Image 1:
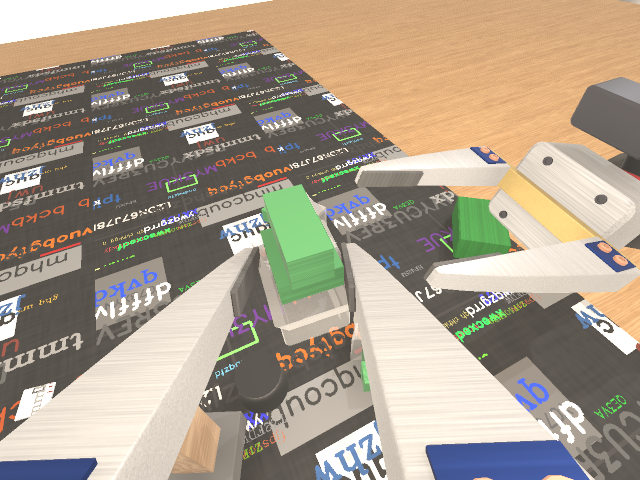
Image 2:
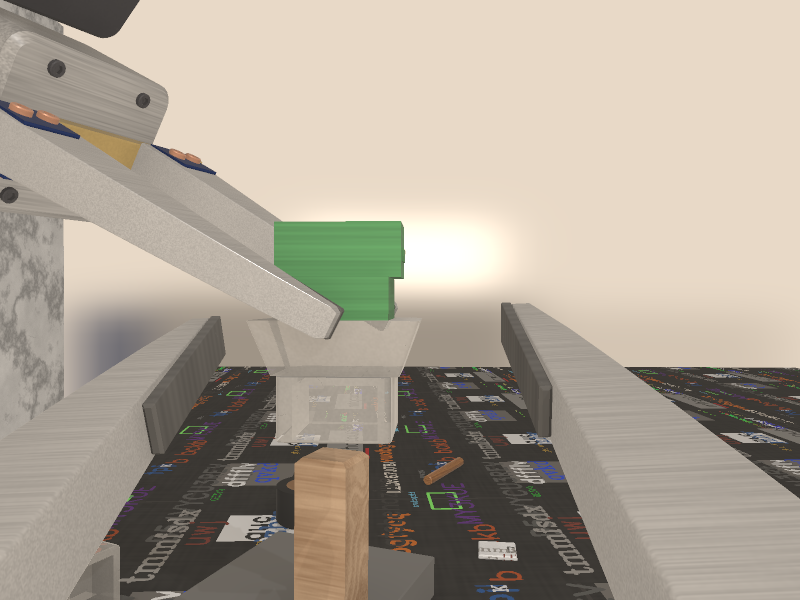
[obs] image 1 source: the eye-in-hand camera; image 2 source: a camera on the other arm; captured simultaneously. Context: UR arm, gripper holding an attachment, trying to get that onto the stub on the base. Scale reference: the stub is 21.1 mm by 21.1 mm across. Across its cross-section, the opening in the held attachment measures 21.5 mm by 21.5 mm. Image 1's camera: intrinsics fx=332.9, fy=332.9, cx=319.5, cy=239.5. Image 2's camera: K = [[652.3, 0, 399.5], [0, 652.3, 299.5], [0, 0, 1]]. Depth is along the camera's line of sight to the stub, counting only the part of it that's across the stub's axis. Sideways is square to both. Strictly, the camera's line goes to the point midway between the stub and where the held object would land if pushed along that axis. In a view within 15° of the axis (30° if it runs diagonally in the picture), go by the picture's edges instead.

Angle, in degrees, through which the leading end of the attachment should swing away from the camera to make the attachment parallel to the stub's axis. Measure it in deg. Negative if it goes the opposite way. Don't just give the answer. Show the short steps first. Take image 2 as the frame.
If it were straight, the attachment would be seen about 77° from end-on
It's seen about 79° from end-on
Its rear end leans 79 - 77 = 2° farther from the camera, so its leading end points closer to the camera
Answer: 2

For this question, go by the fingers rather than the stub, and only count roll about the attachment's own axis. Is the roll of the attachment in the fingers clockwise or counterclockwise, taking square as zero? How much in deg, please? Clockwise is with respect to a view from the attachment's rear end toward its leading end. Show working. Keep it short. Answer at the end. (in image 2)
Across its leading end, its midline runs from x=287, y=431 to x=394, y=432
Square in the fingers, that would run from x=293, y=427 to x=391, y=436
So it's rolled about 18° counterclockwise
Answer: counterclockwise, 18°

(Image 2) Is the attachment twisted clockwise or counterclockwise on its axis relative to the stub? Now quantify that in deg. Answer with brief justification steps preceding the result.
Across its leading end, its midline runs from x=287, y=431 to x=394, y=432
Matched to the stub, that would run from x=293, y=427 to x=391, y=436
So it's rolled about 18° counterclockwise
Answer: counterclockwise, 18°

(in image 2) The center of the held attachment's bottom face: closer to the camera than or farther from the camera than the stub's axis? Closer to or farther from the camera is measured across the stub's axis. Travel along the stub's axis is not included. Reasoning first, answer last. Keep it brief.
Image 2: leading end at x=340, y=431, stub at x=332, y=454
Image 1: leading end at x=309, y=307, stub at x=155, y=420
Let g be the gap along the axis, d the offset away from image 2's camera, and s the offset to the right in image 2
s ≈ 2.5 mm
In image 2 it looks 5.8 mm out along the axis: 0.97 g + 0.25 d = 5.8
In image 1 it looks -64.8 mm across the axis (down is positive): 0.83 d - 0.56 s = -64.8
Solving: g = 25.7 mm, d = -76.4 mm
Answer: closer

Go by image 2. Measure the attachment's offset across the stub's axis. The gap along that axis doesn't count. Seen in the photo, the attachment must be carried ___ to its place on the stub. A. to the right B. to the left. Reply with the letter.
B

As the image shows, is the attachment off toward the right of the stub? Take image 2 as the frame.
Yes

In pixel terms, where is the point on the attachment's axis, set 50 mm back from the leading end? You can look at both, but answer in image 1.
x=296, y=229

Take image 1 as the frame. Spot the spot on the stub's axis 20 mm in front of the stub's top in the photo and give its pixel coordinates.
x=134, y=405

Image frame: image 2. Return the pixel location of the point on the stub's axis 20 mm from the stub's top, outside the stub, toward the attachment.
x=333, y=402

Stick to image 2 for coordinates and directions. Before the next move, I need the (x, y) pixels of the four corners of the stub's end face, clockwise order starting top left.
x=302, y=457, x=323, y=447, x=362, y=451, x=343, y=462

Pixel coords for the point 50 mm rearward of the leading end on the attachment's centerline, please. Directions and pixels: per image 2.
x=341, y=243

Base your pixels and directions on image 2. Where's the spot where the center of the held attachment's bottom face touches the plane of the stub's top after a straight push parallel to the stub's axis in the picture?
x=340, y=528

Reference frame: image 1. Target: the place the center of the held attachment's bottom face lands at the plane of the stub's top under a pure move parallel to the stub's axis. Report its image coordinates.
x=312, y=334
